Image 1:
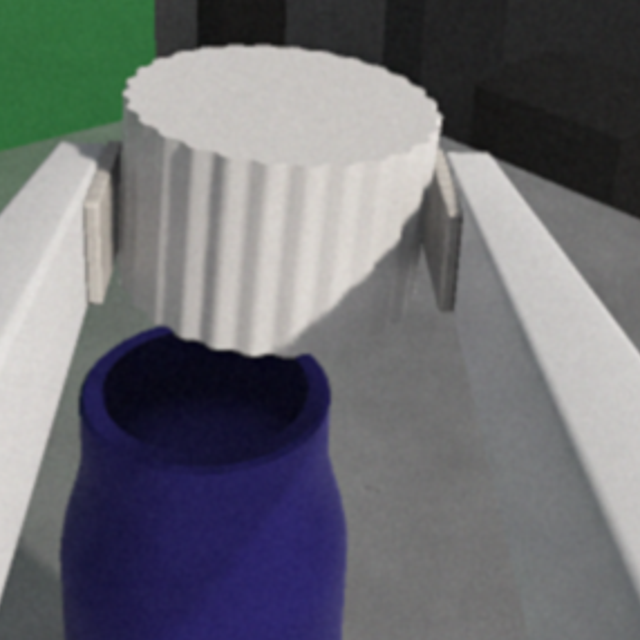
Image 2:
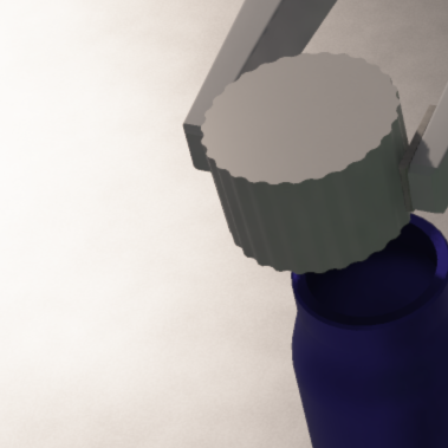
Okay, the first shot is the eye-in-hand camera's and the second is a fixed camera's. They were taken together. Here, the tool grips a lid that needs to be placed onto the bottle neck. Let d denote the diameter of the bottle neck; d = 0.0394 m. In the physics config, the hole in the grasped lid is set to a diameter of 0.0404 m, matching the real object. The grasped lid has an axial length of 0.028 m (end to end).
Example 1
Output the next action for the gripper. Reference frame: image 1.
Swing the lid's top 3° left, pivoting on its bottom. Shift the lid 9.2 mm left and 0.8 mm towards the camera. Then slide it straight on.
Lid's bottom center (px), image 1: (267, 268)
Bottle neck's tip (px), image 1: (206, 385)
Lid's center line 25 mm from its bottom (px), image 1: (282, 116)
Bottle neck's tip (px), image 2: (371, 264)
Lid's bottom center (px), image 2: (323, 203)
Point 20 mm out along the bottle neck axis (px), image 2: (361, 208)
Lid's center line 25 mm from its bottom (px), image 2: (303, 124)
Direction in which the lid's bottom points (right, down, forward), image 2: [0.09, 0.78, 0.62]
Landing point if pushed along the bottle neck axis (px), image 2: (334, 261)
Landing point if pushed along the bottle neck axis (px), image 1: (264, 382)
